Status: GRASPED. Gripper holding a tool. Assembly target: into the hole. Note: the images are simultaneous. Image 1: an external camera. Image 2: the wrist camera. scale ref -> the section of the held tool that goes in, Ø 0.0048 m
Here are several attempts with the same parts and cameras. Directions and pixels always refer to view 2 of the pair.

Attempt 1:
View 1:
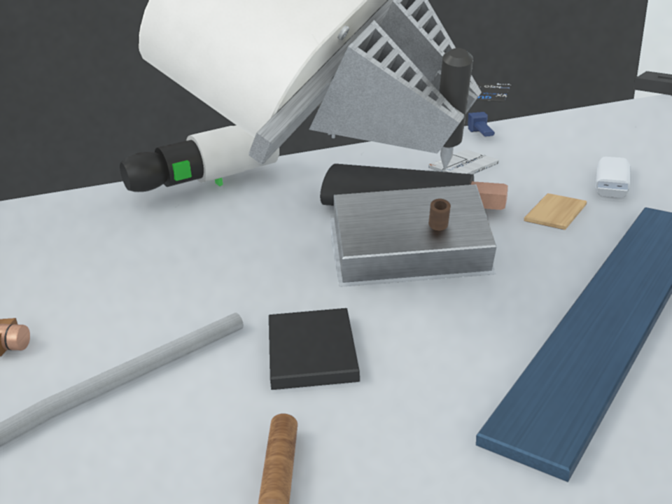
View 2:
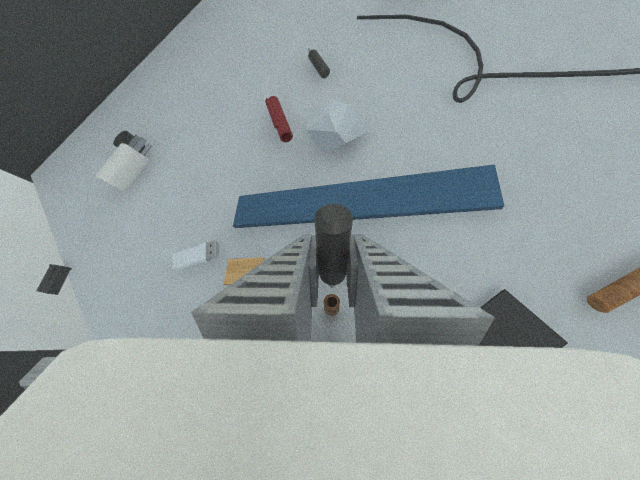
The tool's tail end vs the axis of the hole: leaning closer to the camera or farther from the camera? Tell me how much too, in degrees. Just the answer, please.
0°
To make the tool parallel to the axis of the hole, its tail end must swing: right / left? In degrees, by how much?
0°
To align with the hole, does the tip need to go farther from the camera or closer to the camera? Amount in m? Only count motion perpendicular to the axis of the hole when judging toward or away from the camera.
0.0000 m

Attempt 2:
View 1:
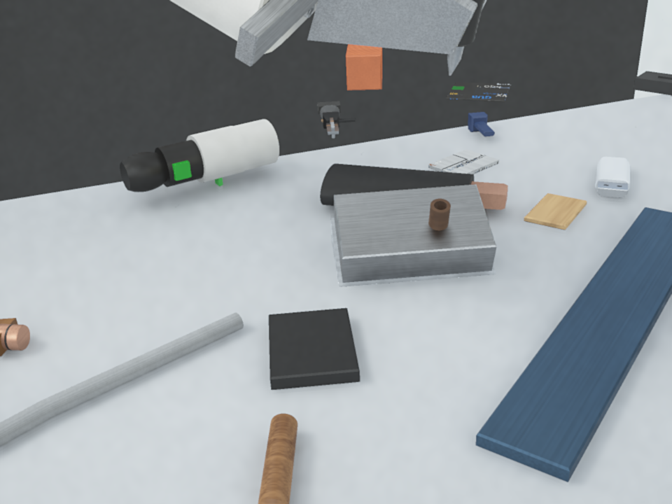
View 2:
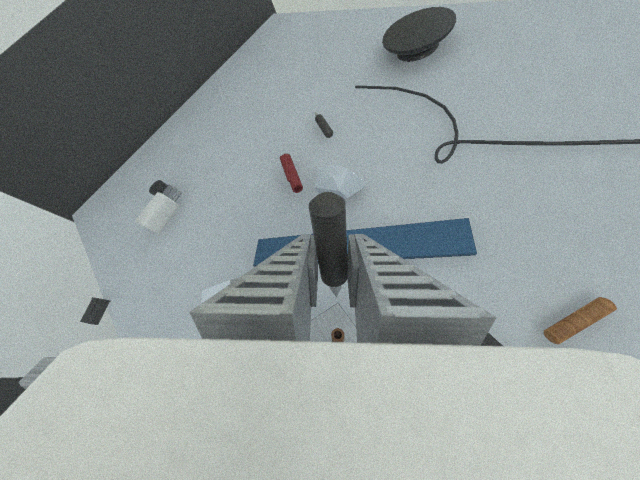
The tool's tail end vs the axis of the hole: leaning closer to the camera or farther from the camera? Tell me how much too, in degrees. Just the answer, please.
5° farther
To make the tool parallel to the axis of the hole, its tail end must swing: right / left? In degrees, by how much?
2° right
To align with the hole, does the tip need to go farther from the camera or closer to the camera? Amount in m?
0.0022 m farther
